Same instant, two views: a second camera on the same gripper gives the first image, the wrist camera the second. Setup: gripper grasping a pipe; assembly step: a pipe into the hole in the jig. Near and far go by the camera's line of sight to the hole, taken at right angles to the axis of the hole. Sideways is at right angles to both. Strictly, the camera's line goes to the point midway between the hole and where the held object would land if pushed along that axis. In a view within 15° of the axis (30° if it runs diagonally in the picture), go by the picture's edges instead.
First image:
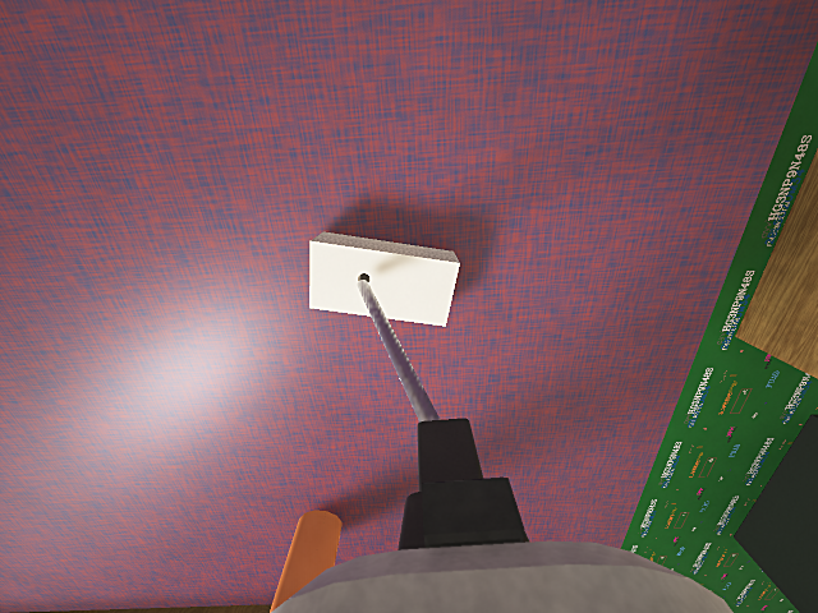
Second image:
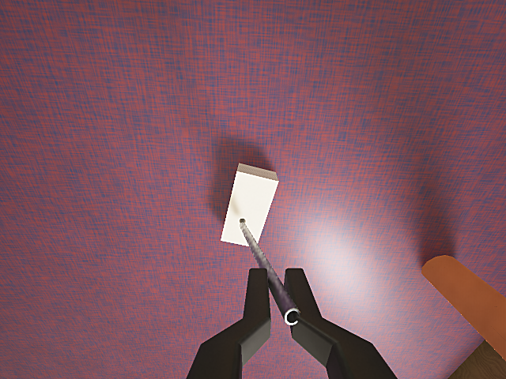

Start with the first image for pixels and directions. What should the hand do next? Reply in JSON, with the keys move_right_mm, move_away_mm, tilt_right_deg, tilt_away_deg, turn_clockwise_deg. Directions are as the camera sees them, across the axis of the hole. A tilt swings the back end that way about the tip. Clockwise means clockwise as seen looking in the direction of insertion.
{"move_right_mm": -0.5, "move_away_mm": -0.6, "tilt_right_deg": -23, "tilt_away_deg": 0, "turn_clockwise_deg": 0}
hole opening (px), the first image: (364, 278)
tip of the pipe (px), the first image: (362, 284)
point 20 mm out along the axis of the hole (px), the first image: (359, 290)
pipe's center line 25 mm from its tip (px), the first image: (373, 306)
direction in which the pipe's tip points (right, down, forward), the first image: [-0.36, -0.53, 0.77]
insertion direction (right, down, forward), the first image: [0.00, -0.41, 0.91]
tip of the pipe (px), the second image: (242, 225)
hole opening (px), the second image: (242, 221)
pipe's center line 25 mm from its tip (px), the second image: (246, 232)
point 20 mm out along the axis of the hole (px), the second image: (241, 231)
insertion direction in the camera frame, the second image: [0.00, -0.41, 0.91]
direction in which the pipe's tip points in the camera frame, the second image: [-0.20, -0.07, 0.98]
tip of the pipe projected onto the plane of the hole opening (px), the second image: (242, 221)
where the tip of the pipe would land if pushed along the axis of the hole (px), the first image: (364, 280)
